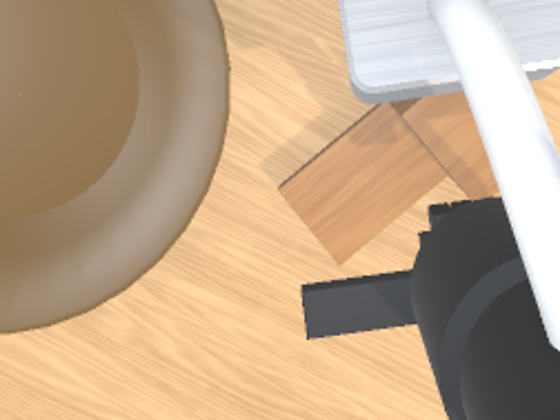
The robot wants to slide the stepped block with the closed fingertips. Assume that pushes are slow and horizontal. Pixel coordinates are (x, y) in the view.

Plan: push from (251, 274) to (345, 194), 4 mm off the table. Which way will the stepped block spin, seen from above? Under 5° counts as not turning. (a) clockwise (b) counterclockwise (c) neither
c
